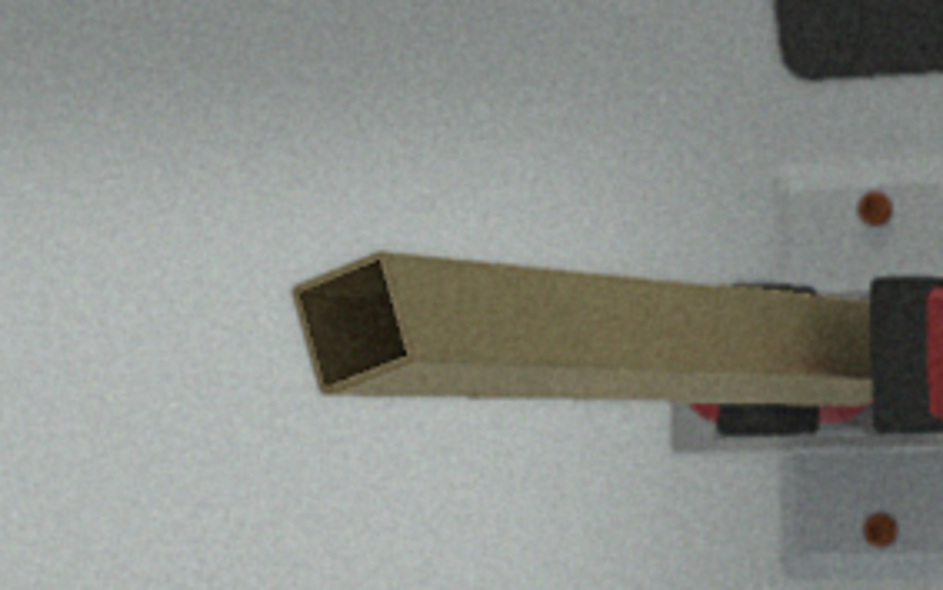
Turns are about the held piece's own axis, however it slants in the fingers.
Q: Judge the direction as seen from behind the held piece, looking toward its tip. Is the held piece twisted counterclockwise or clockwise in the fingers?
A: Clockwise
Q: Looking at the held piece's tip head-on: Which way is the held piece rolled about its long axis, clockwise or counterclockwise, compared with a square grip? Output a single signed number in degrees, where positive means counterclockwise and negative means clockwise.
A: 17
